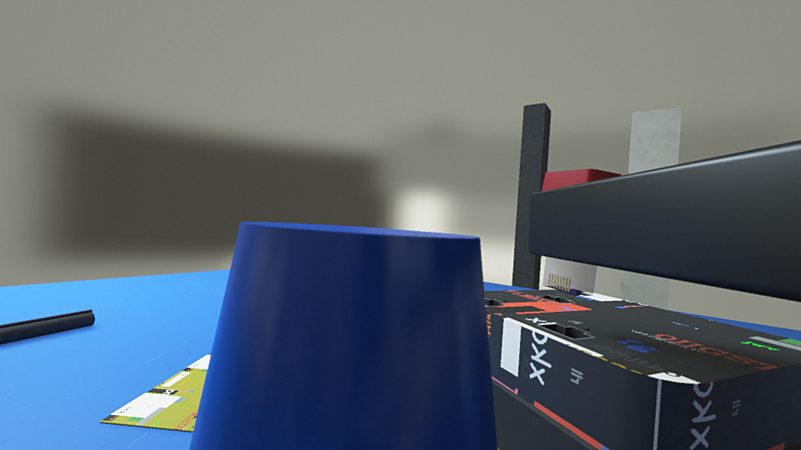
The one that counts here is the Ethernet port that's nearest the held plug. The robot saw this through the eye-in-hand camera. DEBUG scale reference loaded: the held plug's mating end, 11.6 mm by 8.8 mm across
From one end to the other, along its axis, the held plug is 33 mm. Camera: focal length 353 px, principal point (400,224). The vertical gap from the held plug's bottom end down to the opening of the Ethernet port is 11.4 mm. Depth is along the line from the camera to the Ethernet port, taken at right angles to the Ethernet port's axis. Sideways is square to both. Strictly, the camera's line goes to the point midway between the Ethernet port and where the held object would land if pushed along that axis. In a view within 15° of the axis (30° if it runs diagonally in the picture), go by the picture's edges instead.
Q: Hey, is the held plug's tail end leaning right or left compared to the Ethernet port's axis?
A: Right

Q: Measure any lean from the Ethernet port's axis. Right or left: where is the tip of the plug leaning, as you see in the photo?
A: left
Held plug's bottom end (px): (566,290)
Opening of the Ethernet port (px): (564,331)
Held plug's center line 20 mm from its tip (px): (575,219)
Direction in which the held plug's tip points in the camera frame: [-0.10, 0.99, 0.04]
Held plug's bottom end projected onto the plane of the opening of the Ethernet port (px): (564,330)
